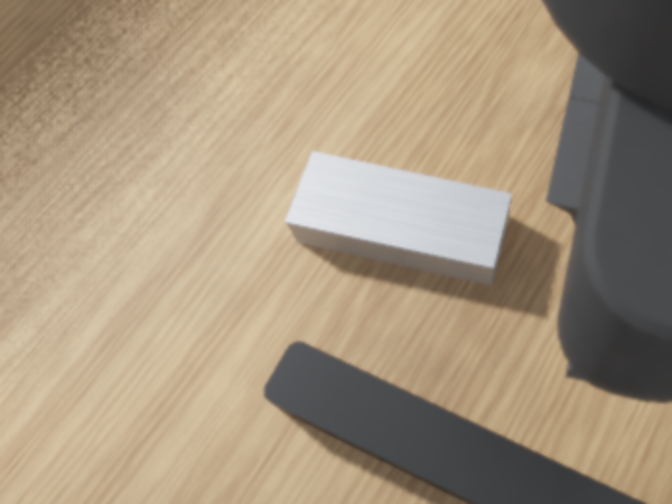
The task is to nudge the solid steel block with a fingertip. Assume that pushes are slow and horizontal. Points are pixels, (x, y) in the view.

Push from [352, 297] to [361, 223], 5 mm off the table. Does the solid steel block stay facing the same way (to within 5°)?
No.
